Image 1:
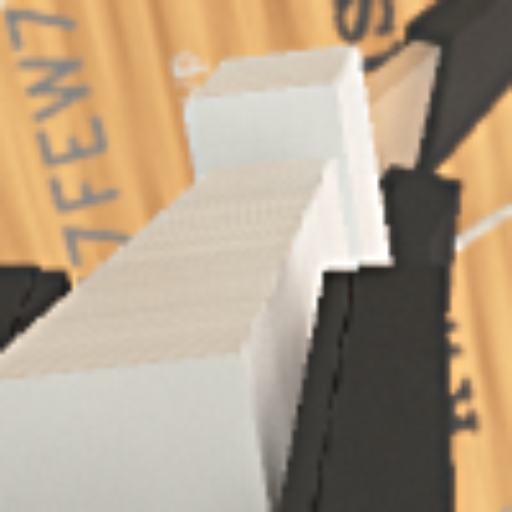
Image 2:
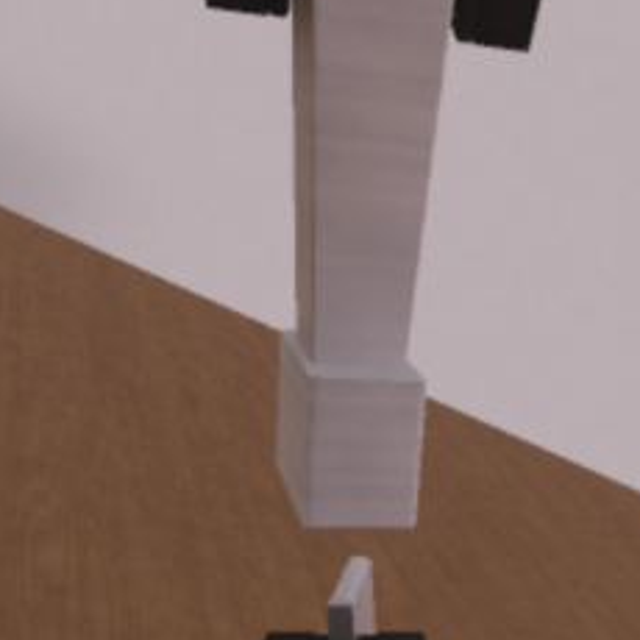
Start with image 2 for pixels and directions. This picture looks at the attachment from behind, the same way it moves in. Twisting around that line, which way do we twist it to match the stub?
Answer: Clockwise.

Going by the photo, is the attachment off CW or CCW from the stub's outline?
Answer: It's off 20° CCW.

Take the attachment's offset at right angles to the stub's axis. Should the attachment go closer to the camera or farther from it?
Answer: Closer

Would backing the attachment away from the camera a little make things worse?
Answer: Yes

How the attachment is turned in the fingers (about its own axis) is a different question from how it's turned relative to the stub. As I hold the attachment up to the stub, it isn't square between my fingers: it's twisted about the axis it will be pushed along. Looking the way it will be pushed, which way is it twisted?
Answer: Counterclockwise

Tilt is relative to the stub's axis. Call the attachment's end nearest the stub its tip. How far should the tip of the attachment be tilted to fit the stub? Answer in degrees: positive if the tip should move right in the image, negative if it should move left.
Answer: +7°
